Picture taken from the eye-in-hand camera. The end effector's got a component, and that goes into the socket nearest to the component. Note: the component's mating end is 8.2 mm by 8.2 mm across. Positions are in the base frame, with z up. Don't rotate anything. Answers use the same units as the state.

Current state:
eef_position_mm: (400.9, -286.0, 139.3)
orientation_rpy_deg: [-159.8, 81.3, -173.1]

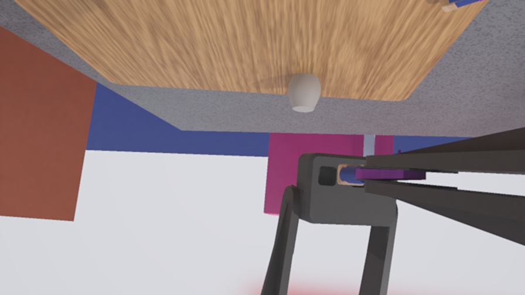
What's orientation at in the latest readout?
[-159.8, 81.3, -173.1]
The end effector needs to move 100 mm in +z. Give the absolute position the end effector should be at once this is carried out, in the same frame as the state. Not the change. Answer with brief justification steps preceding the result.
Now at (400.9, -286.0, 139.3)
Move by (0.0, 0.0, 100.0)
x: 400.9 + 0.0 = 400.9
y: -286.0 + 0.0 = -286.0
z: 139.3 + 100.0 = 239.3
So: (400.9, -286.0, 239.3)
